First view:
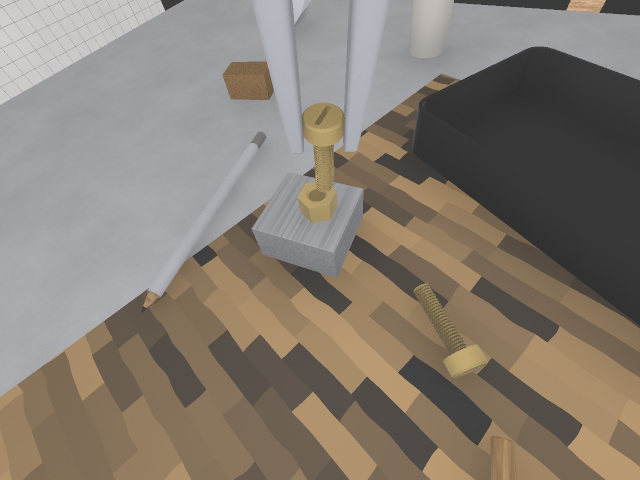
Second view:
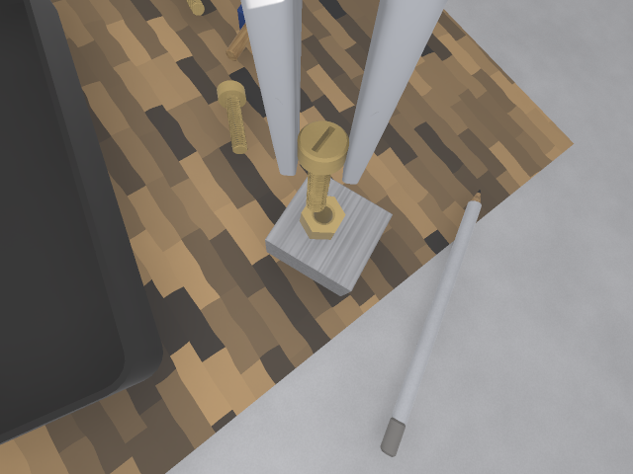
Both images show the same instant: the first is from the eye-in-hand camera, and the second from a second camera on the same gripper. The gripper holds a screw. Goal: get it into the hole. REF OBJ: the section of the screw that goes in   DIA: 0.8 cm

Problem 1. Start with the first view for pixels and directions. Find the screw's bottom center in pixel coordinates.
[324, 185]
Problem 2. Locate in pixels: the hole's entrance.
[316, 193]
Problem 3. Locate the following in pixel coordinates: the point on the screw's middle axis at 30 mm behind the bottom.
[323, 134]
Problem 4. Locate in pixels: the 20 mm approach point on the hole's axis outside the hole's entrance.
[311, 161]
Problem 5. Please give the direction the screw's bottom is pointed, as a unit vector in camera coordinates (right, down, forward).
[0.02, 0.49, 0.87]
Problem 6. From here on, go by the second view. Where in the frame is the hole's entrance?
[323, 213]
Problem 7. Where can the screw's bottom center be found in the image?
[315, 204]
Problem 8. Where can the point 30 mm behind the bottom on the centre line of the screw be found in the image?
[321, 157]
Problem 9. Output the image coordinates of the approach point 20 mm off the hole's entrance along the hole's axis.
[331, 194]
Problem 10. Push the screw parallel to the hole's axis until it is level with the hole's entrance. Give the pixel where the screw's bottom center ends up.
[314, 209]
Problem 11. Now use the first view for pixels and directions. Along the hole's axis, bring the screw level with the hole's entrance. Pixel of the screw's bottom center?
[325, 195]
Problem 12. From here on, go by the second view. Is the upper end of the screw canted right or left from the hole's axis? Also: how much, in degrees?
left, 6°
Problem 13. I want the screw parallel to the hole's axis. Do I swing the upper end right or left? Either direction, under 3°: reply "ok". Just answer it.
right
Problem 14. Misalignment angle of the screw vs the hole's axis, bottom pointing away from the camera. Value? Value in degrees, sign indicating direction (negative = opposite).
-5
